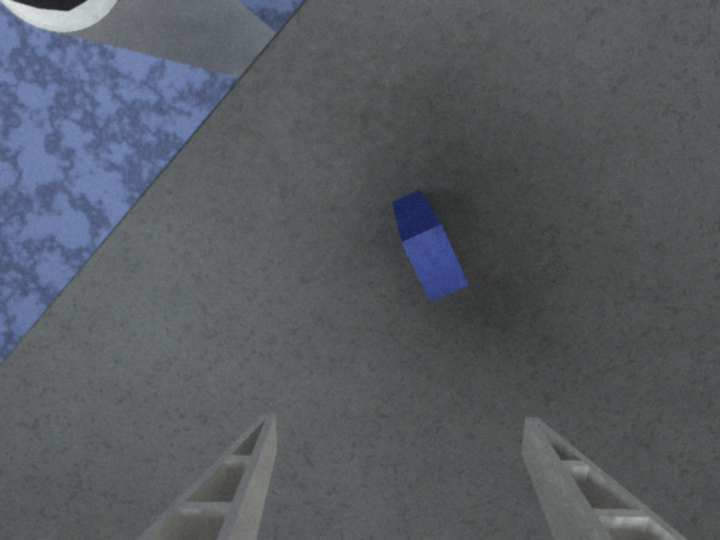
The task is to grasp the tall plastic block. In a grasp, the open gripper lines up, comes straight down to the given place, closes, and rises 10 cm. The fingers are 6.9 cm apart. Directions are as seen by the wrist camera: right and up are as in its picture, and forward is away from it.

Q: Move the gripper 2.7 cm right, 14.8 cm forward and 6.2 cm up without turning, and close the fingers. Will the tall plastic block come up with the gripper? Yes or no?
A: Yes

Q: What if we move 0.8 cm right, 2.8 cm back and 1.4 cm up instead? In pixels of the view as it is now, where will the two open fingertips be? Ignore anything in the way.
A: (290, 409) and (596, 413)

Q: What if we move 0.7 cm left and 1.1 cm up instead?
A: (250, 392) and (497, 396)

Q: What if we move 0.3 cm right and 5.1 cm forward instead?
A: (305, 389) and (488, 392)
